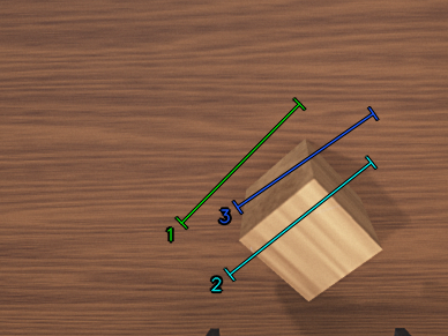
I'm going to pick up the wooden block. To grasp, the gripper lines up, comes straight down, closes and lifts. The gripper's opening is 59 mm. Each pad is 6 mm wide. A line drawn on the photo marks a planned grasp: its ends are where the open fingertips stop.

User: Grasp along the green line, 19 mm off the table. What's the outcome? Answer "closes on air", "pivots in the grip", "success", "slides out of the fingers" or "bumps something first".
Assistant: closes on air
